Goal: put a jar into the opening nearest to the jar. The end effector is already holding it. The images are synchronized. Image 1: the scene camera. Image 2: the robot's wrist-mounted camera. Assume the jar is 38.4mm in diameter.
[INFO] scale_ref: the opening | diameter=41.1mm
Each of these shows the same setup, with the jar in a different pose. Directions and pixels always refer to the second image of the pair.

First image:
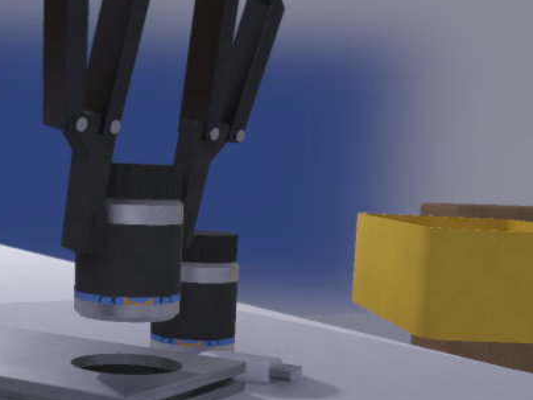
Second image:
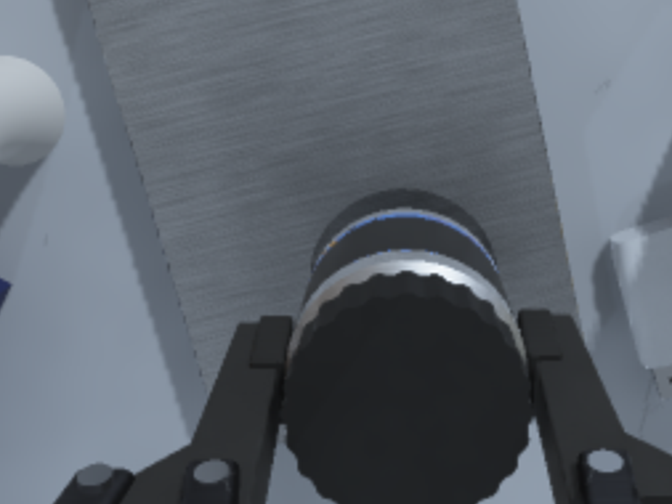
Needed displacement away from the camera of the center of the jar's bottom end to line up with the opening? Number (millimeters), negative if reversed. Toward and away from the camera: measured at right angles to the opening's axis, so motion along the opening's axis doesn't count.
1.3
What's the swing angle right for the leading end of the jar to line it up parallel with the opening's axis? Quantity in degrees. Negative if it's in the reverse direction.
0
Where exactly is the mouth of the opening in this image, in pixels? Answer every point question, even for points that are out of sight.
(403, 282)
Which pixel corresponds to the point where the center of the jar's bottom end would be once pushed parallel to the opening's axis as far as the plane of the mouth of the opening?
(403, 276)

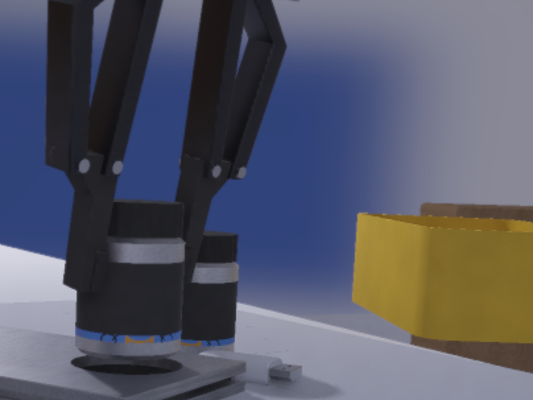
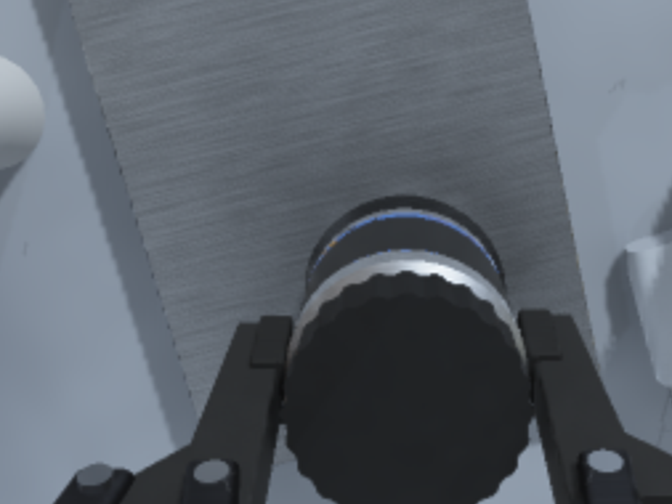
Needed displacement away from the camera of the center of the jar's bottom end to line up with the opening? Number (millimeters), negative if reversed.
0.0
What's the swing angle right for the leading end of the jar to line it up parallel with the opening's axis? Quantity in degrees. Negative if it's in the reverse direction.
0
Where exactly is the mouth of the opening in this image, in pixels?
(404, 294)
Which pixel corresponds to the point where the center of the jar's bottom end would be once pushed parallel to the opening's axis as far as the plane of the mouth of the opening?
(404, 294)

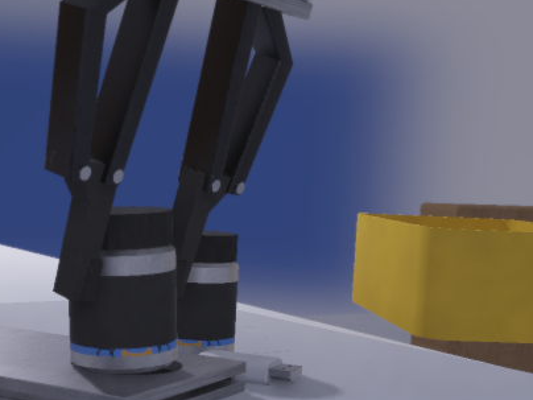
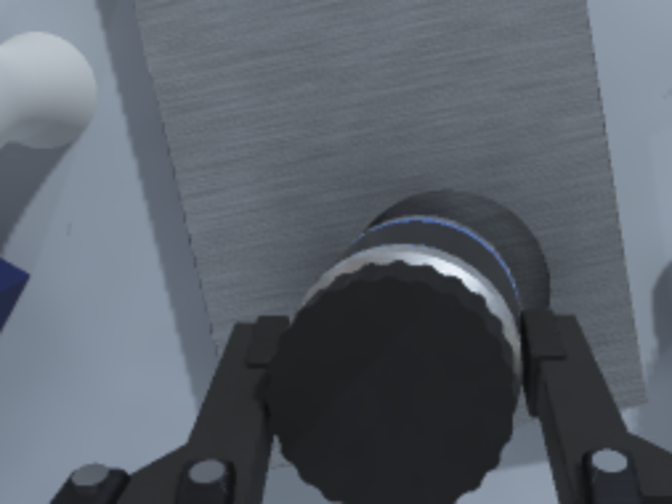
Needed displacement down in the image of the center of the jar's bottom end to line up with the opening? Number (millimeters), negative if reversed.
-3.2
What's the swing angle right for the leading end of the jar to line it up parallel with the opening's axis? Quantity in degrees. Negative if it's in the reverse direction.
-4
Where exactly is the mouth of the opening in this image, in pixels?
(447, 291)
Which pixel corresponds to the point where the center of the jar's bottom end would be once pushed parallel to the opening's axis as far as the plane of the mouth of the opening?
(422, 307)

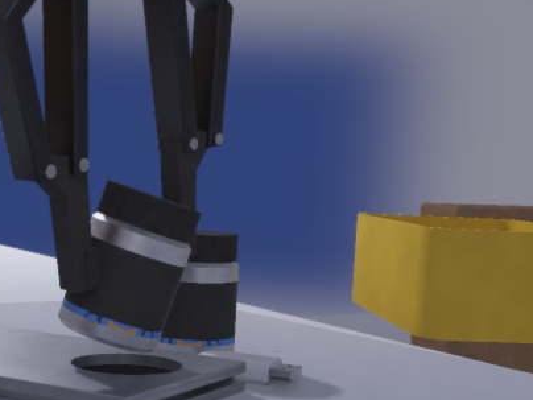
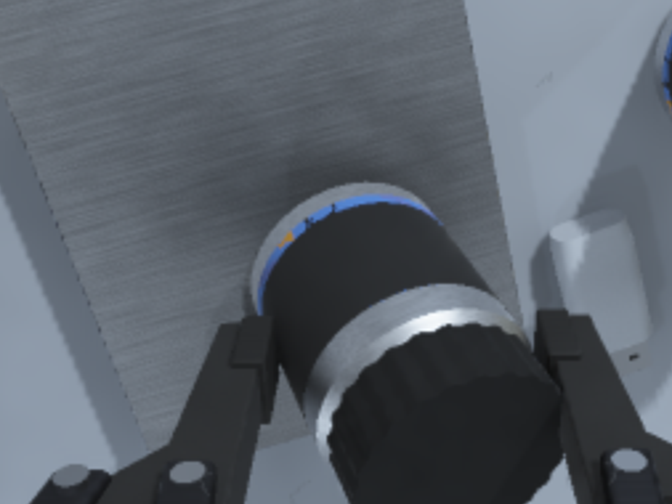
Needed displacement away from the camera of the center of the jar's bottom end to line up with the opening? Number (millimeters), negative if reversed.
11.0
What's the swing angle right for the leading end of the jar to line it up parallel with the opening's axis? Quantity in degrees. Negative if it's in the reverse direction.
9
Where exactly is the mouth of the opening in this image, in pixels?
(344, 295)
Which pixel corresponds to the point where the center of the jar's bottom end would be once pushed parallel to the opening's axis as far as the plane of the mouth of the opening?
(340, 246)

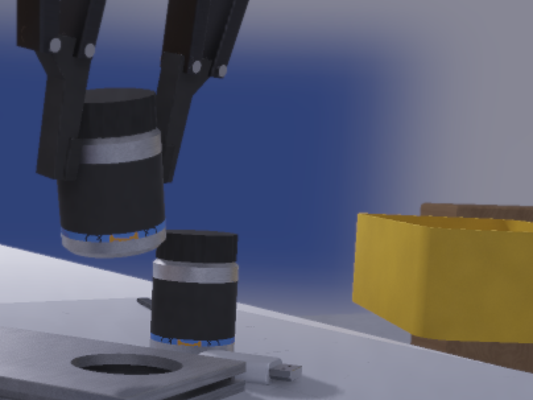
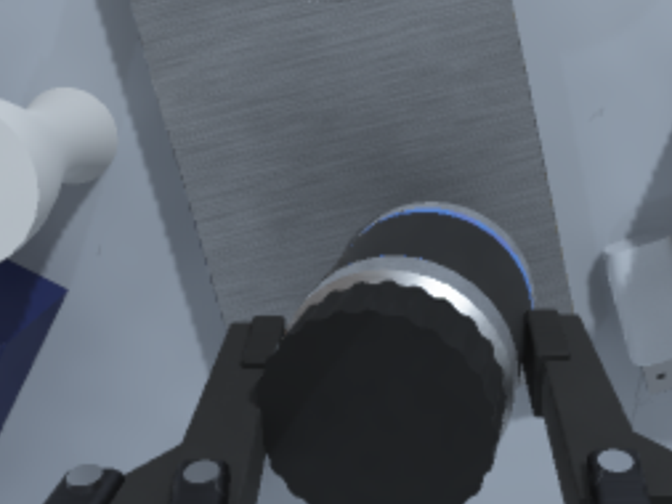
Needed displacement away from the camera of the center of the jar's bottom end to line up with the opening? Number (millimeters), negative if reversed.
11.5
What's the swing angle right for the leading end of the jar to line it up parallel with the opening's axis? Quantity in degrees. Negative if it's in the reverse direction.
-13
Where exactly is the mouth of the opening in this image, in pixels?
(418, 288)
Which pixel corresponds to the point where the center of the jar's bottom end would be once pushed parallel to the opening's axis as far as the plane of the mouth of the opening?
(430, 241)

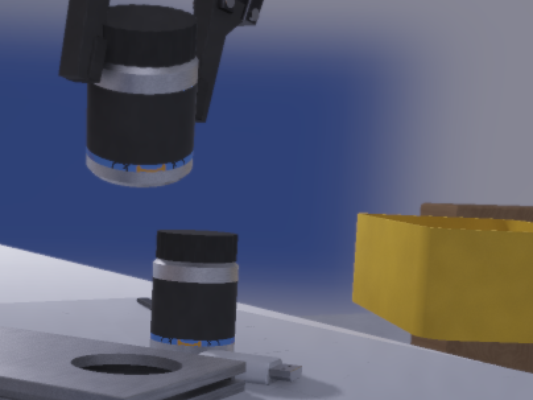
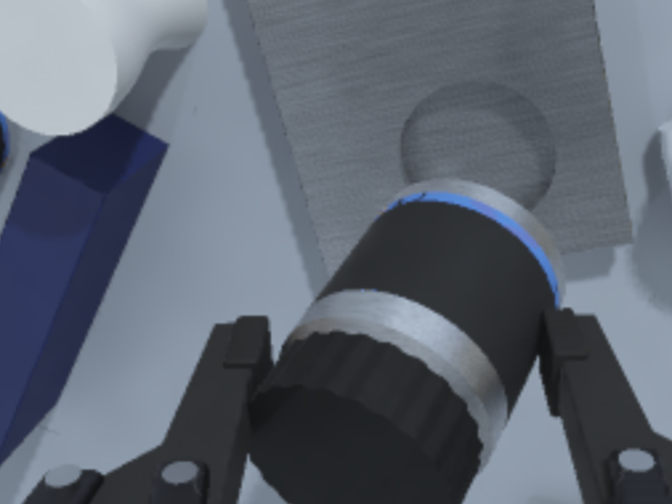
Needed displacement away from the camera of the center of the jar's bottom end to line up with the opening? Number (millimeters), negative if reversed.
4.8
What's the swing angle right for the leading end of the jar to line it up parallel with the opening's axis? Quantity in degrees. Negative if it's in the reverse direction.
-11
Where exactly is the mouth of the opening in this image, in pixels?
(476, 158)
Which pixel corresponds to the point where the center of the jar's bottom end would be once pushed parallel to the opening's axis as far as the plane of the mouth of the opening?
(499, 145)
